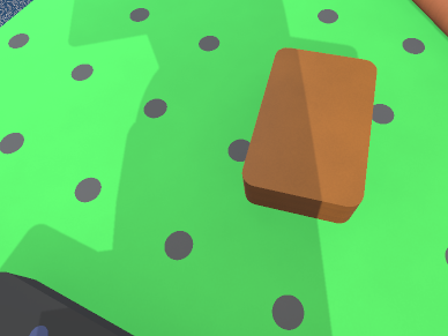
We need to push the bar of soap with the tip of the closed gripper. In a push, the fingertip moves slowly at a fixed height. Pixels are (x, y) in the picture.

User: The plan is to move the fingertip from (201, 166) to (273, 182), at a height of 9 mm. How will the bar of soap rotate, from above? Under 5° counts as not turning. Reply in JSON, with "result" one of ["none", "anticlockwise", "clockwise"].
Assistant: {"result": "anticlockwise"}
